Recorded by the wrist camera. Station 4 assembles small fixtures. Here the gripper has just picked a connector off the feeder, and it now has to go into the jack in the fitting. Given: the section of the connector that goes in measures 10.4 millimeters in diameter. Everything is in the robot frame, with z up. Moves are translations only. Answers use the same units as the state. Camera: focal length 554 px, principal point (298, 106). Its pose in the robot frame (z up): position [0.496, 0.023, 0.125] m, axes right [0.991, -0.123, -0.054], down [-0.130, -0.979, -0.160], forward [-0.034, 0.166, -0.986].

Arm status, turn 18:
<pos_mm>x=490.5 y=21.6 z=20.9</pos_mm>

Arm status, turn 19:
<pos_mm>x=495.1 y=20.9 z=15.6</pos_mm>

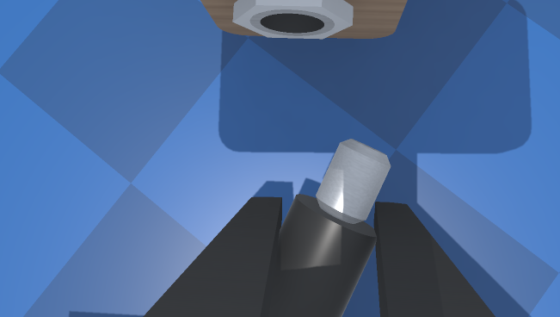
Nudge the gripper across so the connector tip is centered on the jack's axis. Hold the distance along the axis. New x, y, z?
x=481.0 y=23.3 z=29.0

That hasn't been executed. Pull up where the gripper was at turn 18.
x=490.5 y=21.6 z=20.9

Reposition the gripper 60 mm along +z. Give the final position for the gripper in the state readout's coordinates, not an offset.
x=495.1 y=20.9 z=75.6
